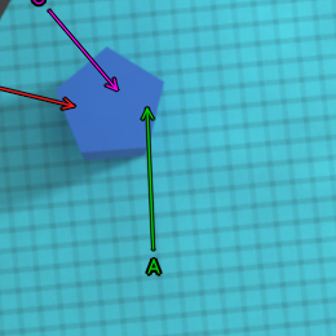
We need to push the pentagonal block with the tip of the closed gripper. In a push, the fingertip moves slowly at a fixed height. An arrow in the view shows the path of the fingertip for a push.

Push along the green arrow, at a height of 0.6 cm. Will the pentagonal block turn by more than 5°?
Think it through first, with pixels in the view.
The push goes from [153, 249] to [147, 108].
In the view, it goes mostly up.
The center of mass is at [111, 110]. Projected to the push's height, it's at [111, 115].
The push's line passes right of the center of mass.
Pushing up, right of the center of mass, turns it counterclockwise.
Answer: Yes.
